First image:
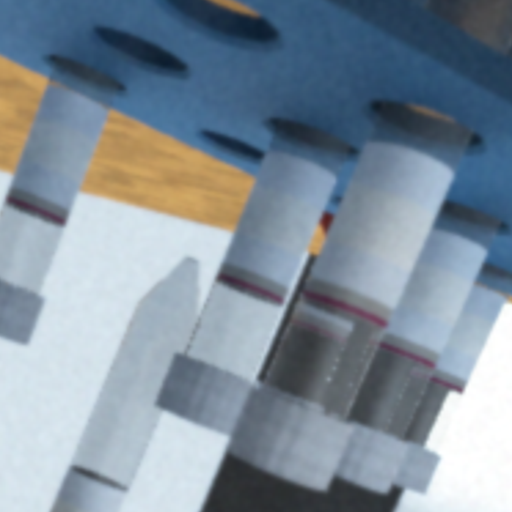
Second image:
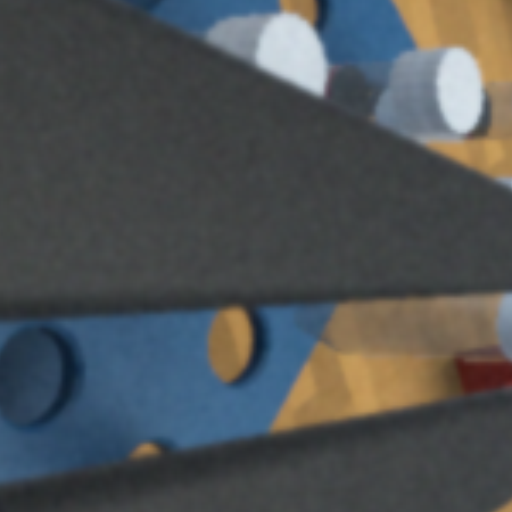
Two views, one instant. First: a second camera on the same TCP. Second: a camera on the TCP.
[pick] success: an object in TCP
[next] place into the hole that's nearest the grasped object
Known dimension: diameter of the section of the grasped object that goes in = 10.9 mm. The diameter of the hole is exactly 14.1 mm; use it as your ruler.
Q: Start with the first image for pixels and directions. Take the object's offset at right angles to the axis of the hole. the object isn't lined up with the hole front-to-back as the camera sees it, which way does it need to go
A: back, away from the camera
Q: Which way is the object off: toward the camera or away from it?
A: Toward the camera, 12.4 mm.
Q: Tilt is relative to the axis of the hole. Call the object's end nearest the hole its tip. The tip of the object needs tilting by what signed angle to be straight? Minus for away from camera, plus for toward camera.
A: +2.0°
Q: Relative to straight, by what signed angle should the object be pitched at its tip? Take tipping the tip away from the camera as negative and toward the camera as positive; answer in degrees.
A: +2.0°
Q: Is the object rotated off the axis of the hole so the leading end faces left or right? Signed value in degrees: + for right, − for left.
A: 1.1
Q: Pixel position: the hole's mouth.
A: (235, 148)
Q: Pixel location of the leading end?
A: (192, 259)
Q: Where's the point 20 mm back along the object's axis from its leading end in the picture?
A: (144, 371)
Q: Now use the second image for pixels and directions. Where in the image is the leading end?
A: (299, 318)
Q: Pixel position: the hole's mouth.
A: (240, 342)
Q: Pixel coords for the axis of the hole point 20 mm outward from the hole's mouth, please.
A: (338, 344)
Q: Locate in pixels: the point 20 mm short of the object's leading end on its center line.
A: (405, 320)
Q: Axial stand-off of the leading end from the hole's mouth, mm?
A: 21.1 mm
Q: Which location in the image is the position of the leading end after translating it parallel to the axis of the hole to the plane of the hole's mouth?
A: (192, 317)
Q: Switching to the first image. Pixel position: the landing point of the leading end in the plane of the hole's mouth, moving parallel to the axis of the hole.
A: (242, 135)
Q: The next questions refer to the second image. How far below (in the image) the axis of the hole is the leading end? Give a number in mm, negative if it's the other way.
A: -4.1
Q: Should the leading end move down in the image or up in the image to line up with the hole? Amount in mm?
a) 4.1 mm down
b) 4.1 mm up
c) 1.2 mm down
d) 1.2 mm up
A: a
